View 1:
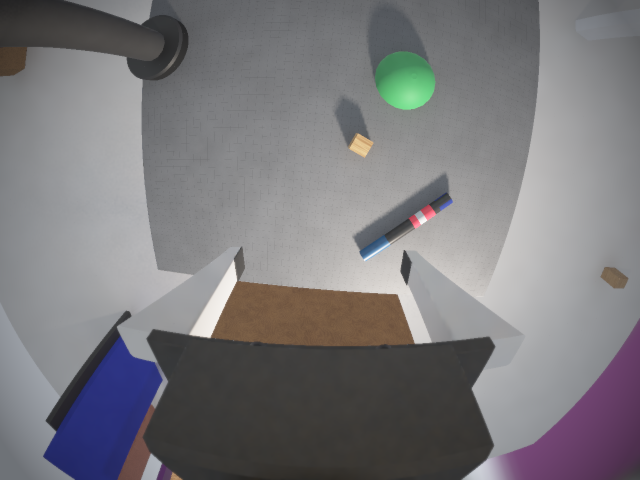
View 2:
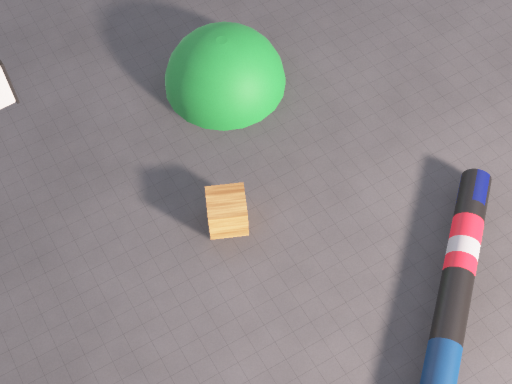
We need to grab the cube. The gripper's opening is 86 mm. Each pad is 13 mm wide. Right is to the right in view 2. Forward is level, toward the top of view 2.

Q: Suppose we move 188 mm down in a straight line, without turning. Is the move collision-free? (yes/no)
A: yes
